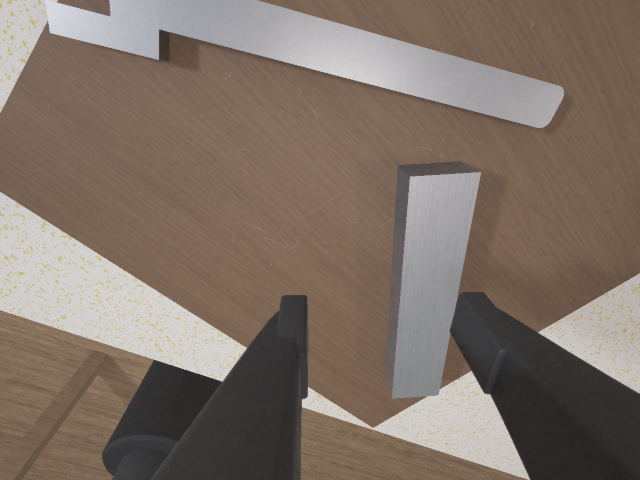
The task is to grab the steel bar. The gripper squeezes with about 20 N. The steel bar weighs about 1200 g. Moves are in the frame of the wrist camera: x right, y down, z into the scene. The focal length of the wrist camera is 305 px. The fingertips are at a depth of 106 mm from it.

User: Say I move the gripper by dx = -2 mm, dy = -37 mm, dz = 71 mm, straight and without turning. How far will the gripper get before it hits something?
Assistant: About 72 mm

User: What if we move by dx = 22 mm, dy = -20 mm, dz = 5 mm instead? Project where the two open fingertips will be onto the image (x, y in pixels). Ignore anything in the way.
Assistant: (369, 255) and (507, 254)

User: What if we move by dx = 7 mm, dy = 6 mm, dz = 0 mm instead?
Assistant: (329, 331) and (474, 328)
